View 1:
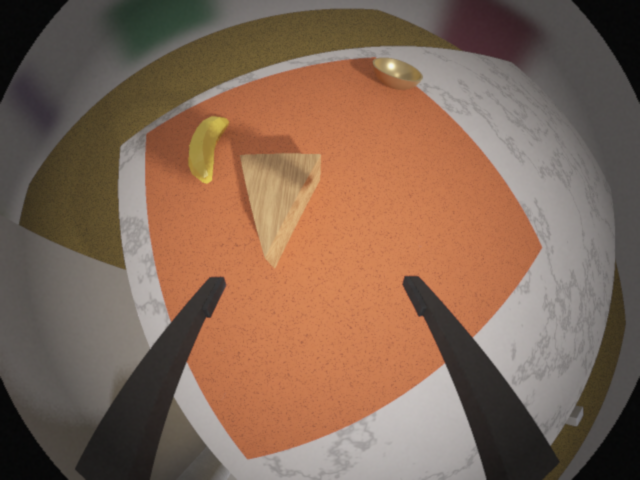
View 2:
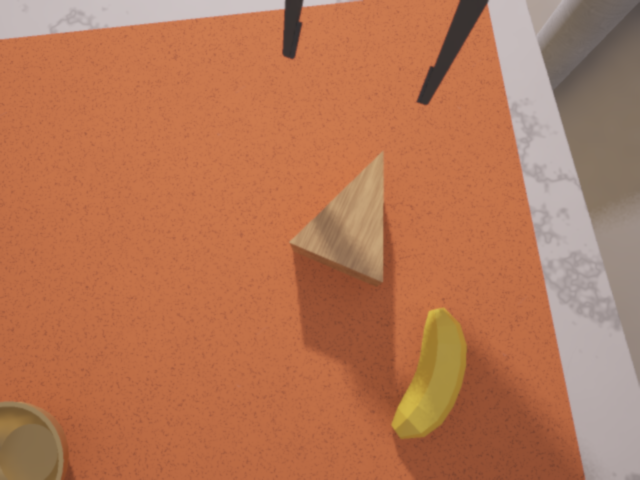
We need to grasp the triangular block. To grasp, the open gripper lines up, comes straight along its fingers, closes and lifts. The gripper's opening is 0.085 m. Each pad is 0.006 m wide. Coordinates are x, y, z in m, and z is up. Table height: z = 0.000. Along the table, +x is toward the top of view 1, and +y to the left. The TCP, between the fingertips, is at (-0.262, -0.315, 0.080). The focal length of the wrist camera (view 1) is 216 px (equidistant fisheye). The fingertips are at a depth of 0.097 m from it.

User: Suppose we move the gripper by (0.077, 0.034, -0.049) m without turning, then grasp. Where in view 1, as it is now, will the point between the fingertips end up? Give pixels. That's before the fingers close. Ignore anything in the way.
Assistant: (272, 192)

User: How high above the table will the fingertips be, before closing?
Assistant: 0.031 m

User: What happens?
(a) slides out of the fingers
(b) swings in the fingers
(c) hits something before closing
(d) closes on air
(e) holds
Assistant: e

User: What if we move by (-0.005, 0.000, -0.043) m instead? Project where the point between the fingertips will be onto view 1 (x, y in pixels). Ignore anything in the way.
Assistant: (314, 298)

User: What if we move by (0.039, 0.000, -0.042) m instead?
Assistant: (314, 232)

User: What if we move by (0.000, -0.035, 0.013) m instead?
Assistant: (399, 277)

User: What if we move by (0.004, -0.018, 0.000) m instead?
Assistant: (352, 273)

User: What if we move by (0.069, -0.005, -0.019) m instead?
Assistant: (322, 177)

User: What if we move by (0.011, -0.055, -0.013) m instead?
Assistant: (412, 264)

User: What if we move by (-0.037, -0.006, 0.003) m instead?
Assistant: (326, 365)
